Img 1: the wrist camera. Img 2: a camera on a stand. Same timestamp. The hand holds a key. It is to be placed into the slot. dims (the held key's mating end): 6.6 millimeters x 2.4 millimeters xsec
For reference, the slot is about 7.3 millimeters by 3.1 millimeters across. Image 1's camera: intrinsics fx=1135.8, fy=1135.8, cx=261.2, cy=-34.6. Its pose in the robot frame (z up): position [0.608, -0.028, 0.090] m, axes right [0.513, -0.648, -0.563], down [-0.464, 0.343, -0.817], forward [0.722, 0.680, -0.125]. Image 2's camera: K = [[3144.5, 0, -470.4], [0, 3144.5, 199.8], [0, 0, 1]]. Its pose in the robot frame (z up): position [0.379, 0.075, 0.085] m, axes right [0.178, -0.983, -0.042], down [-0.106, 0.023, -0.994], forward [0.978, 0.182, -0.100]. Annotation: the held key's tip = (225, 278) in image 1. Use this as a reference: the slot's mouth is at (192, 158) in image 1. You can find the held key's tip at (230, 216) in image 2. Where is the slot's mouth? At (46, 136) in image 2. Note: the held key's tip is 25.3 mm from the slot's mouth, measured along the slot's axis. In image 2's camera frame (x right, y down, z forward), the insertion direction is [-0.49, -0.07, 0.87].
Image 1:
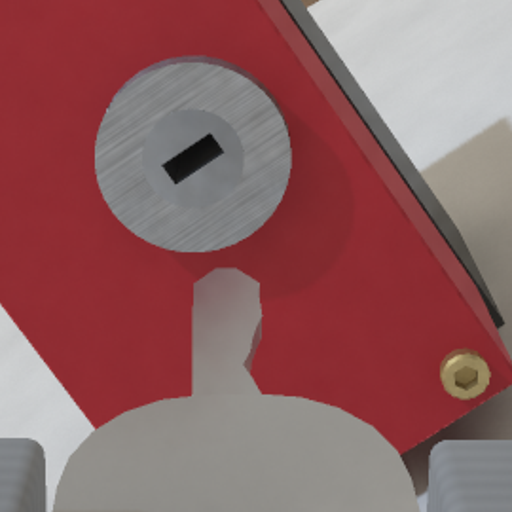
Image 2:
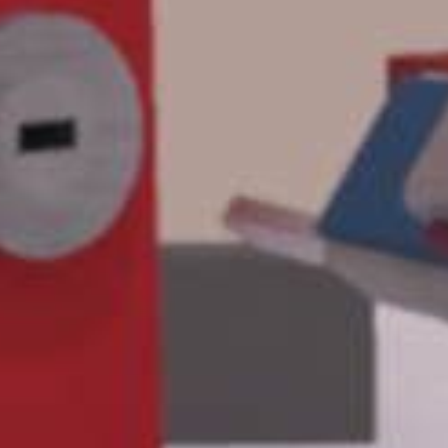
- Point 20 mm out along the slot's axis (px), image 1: (184, 217)
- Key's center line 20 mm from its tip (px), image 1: (231, 400)
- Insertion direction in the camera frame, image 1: [-0.01, -0.14, 0.99]
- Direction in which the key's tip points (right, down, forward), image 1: [-0.05, -0.25, 0.97]
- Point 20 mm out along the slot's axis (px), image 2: (181, 146)
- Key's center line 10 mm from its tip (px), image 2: (303, 237)
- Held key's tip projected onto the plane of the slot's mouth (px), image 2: (57, 198)
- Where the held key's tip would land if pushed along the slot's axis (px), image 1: (229, 194)
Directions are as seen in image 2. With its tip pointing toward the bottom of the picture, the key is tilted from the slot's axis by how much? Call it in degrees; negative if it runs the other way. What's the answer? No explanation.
-7
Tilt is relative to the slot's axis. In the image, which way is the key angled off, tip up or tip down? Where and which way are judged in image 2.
Tip up
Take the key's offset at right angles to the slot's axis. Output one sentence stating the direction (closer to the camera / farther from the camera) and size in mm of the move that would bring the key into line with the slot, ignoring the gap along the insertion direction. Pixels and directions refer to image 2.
Move it 2.1 mm closer to the camera.
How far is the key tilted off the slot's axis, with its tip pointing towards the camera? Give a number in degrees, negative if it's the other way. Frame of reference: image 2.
-1
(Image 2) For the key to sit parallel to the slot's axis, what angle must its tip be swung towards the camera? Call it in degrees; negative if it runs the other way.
1
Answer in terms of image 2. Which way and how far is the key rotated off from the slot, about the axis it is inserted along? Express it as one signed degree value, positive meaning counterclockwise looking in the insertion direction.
-35°
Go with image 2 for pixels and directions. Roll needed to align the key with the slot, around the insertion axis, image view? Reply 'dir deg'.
ccw 35
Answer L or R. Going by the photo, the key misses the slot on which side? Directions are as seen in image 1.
R
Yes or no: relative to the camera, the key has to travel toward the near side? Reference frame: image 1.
Yes
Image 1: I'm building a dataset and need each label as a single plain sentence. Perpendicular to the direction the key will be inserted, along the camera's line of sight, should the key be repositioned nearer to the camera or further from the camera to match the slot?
It should be repositioned nearer to the camera.
